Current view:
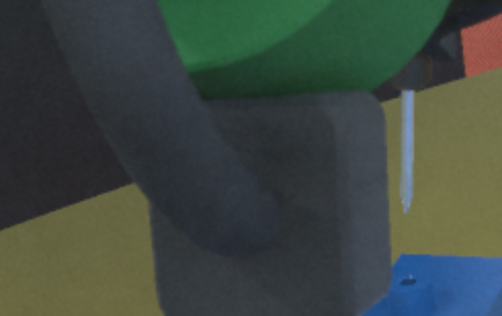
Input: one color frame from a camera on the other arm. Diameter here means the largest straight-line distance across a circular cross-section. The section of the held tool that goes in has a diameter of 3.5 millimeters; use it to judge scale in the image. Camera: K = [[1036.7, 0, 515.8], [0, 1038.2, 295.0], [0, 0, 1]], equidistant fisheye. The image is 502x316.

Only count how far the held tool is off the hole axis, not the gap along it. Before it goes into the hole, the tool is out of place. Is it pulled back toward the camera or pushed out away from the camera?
Pushed out

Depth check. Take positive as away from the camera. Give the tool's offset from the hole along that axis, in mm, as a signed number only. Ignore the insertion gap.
+3

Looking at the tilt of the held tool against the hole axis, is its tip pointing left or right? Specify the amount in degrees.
Left, 7°

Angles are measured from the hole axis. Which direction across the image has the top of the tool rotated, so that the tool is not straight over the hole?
Right

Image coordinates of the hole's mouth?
(407, 280)

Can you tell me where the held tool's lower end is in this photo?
(406, 213)

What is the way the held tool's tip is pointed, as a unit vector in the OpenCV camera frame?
[-0.06, 0.84, 0.54]

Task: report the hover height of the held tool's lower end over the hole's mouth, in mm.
19 mm

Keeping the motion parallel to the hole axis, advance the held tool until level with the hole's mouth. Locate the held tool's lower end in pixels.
(414, 275)

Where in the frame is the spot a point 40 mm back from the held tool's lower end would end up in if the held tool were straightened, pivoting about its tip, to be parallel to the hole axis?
(387, 73)
